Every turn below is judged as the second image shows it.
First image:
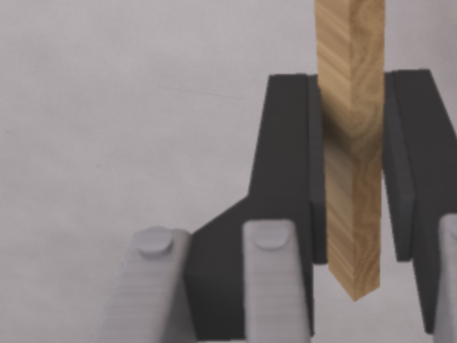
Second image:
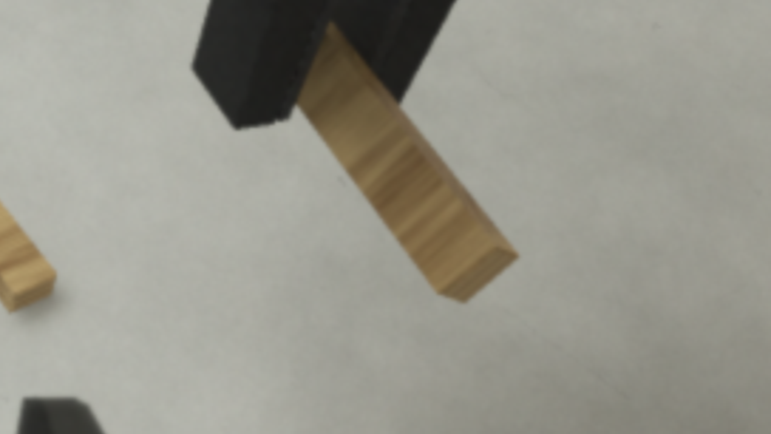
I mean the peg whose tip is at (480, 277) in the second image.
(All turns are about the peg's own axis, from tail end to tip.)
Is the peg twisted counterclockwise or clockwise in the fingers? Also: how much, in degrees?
31° clockwise

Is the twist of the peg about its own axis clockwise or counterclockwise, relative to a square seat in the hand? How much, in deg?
31° clockwise
